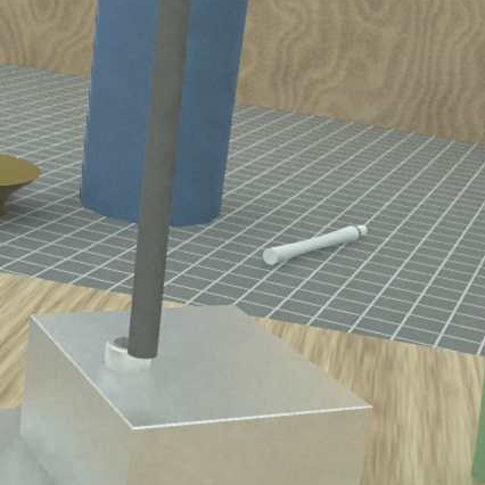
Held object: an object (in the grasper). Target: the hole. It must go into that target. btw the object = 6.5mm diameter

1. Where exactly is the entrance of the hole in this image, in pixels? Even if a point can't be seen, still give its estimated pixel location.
(129, 343)
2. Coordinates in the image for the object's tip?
(142, 353)
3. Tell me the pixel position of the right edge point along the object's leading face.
(157, 355)
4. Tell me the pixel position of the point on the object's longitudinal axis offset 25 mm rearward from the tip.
(152, 241)
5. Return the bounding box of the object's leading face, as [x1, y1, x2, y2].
[127, 348, 157, 359]
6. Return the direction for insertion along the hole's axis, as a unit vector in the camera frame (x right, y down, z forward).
[-0.10, 0.96, 0.26]
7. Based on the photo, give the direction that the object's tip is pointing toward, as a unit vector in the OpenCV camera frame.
[-0.08, 0.97, 0.22]
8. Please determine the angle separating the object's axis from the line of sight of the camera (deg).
70.6
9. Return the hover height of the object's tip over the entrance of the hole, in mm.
3
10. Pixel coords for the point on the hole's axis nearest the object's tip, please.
(130, 330)
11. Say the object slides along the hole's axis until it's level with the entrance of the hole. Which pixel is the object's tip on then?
(140, 366)
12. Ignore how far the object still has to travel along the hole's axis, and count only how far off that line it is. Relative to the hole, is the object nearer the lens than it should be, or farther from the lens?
Nearer
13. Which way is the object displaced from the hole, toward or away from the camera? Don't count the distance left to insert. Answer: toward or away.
toward
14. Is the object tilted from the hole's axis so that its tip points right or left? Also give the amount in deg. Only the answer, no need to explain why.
1.2° right
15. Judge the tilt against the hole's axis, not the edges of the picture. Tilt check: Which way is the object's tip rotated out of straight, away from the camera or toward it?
The tip is rotated 2.4° toward the camera.
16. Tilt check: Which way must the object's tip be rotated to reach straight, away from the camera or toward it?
The tip must be rotated 2.4° away from the camera.
